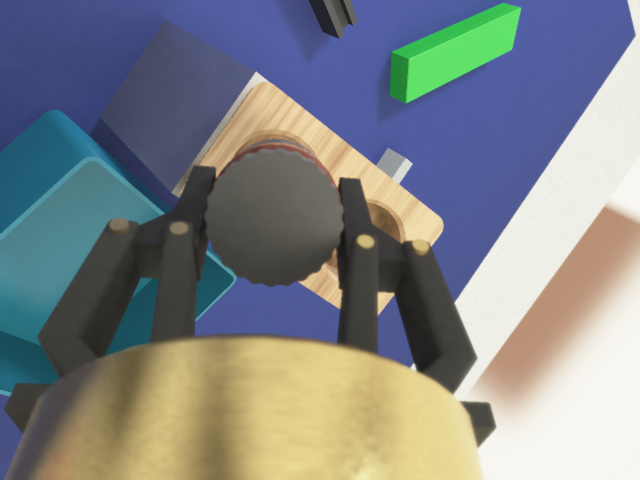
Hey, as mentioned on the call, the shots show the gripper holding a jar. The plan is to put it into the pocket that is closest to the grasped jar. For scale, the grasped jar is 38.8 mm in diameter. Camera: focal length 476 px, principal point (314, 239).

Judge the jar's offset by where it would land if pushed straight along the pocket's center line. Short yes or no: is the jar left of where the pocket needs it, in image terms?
Yes
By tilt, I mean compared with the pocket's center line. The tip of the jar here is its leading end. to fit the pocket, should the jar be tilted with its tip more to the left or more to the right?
left
